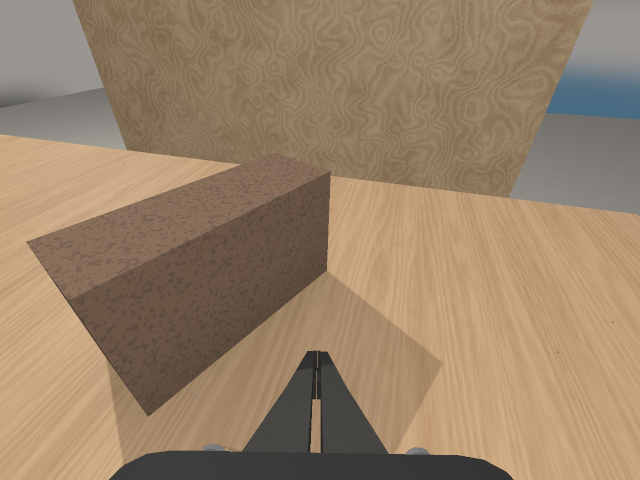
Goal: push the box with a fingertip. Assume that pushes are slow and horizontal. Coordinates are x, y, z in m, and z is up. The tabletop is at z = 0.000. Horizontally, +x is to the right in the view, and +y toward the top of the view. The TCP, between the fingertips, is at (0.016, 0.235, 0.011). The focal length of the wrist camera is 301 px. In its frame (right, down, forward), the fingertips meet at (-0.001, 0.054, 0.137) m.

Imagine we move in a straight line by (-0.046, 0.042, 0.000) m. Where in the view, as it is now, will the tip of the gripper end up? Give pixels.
(237, 290)

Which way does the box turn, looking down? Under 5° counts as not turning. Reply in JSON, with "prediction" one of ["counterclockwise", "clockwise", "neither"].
{"prediction": "counterclockwise"}

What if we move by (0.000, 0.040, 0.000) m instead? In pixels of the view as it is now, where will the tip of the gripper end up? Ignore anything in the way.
(317, 293)
